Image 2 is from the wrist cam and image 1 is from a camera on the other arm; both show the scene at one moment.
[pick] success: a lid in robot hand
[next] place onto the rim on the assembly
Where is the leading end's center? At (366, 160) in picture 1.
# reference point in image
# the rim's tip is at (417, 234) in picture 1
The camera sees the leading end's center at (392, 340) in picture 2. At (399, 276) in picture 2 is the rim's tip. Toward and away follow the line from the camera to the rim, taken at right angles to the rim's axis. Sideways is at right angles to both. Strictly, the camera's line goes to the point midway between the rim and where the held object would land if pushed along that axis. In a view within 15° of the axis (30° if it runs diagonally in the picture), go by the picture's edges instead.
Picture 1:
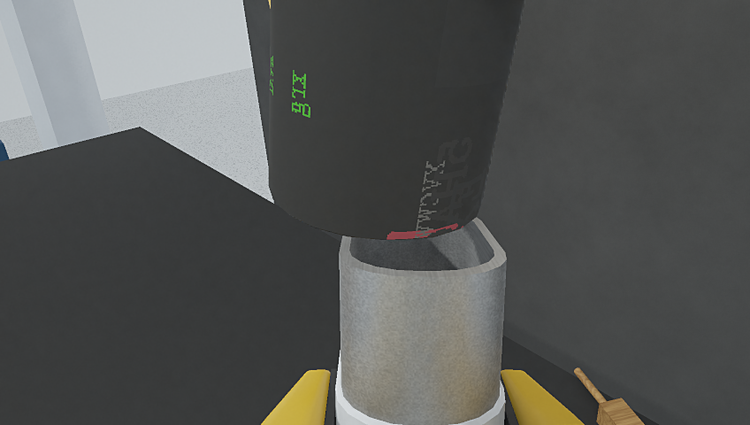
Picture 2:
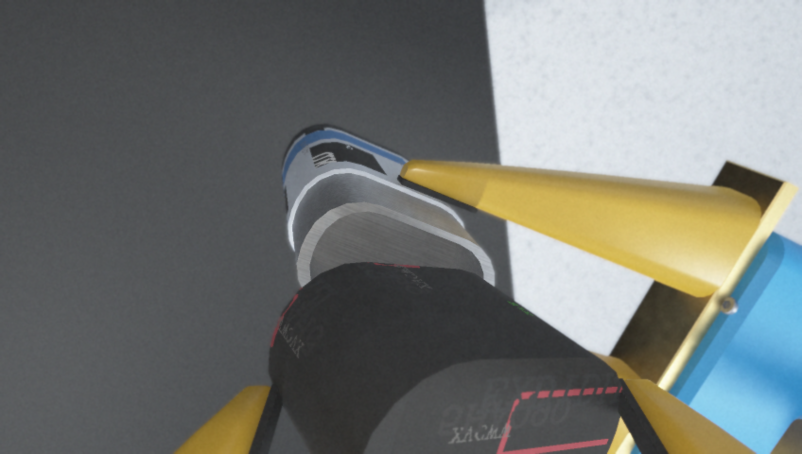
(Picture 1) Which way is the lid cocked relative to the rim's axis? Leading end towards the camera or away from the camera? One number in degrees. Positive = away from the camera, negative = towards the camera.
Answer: 16.0
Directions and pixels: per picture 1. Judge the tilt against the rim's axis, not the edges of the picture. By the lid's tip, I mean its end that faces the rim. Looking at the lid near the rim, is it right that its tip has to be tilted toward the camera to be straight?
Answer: Yes
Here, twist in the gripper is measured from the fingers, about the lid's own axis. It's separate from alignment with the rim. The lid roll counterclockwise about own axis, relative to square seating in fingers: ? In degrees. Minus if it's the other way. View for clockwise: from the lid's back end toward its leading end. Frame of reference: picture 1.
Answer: -18.2
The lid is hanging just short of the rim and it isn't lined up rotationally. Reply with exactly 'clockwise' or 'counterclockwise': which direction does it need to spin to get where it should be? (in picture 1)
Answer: clockwise
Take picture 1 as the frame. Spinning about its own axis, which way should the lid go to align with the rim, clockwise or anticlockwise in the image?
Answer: It should go clockwise.
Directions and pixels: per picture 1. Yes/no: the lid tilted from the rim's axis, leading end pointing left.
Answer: yes
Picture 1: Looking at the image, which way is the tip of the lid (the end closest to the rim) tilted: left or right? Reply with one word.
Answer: left
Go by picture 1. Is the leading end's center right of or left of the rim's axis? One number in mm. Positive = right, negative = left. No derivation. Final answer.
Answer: -8.2
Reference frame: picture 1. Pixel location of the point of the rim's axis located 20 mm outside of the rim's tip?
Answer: (419, 110)
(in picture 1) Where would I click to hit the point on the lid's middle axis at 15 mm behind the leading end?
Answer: (376, 66)
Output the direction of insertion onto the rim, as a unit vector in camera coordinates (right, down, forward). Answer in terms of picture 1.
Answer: [0.00, 0.97, 0.22]
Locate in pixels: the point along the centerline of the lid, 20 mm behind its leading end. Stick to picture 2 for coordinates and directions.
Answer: (451, 401)
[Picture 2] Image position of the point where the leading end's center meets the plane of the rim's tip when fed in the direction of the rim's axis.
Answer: (381, 310)
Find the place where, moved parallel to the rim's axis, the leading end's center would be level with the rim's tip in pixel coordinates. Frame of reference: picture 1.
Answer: (367, 234)
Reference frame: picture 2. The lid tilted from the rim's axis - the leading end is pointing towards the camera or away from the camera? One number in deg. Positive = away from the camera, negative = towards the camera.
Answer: -7.8
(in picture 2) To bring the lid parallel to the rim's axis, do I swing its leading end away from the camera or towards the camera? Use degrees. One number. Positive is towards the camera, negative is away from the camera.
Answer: -7.8
